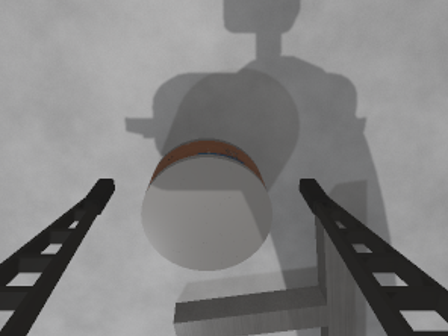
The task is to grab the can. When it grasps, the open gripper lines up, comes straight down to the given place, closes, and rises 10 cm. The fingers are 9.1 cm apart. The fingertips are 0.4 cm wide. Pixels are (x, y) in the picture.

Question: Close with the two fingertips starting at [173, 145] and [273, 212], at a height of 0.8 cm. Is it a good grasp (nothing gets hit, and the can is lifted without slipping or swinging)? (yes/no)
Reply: yes
